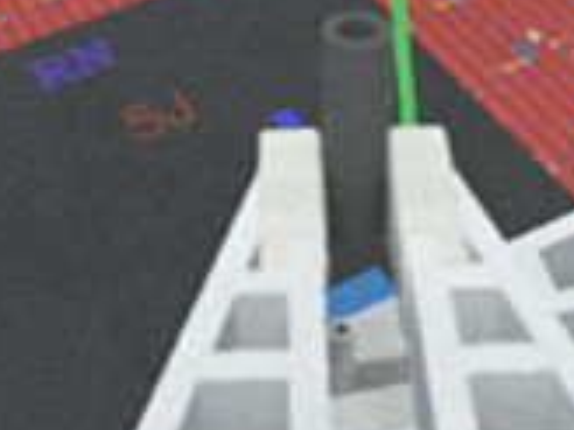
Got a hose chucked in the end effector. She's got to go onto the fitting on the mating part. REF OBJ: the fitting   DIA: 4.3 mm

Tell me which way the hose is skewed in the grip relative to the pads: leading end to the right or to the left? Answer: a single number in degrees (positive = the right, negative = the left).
0
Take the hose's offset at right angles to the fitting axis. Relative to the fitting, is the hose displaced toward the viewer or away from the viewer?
Toward the viewer
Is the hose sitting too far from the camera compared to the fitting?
No
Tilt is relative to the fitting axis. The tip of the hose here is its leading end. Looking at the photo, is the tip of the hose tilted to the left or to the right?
To the right.
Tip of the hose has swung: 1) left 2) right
2
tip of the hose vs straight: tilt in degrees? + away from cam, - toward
-8°
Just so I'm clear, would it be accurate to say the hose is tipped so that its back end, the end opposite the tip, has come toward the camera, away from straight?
No
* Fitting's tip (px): (341, 329)
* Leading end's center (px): (354, 228)
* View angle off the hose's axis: 51°
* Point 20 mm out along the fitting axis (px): (345, 219)
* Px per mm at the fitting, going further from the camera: 6.4
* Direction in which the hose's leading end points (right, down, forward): [-0.01, 0.89, 0.46]
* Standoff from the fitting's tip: 21.4 mm
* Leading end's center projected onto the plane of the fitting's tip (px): (348, 346)
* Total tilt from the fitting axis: 9°
